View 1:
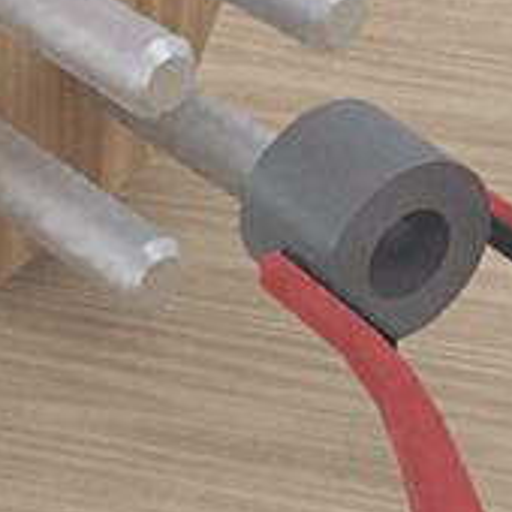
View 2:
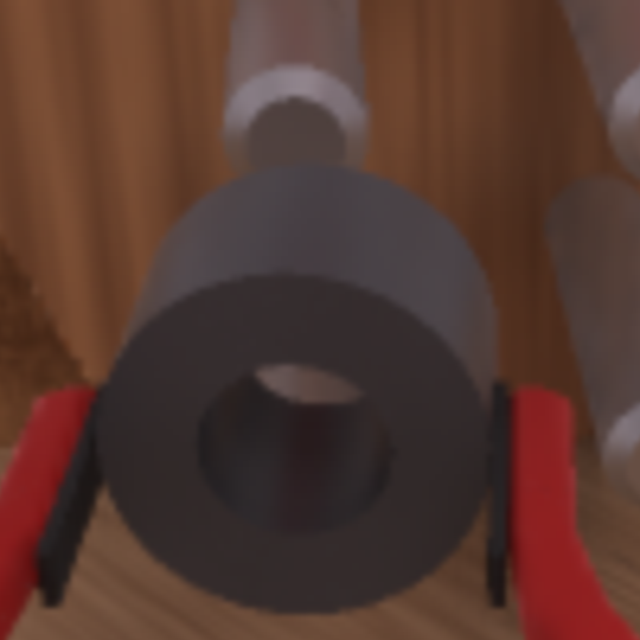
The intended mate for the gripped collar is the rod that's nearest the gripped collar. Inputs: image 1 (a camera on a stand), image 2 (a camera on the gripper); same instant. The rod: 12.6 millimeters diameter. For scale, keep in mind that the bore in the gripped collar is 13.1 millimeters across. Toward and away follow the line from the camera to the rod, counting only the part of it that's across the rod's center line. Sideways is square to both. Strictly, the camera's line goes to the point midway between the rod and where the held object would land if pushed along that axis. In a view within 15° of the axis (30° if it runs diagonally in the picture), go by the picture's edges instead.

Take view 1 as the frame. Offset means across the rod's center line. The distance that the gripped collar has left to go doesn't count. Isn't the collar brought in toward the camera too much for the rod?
No
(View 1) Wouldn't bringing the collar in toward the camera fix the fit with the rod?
Yes
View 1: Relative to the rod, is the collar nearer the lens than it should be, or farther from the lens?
Farther
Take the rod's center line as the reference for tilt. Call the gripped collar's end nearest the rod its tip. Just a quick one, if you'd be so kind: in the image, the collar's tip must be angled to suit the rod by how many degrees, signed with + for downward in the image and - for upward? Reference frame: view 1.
+4°
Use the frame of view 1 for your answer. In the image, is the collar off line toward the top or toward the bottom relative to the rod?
Toward the bottom
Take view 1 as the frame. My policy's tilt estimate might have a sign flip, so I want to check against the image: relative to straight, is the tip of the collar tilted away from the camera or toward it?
The tip is tilted away from the camera.
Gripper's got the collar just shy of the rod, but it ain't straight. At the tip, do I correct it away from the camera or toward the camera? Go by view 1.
Toward
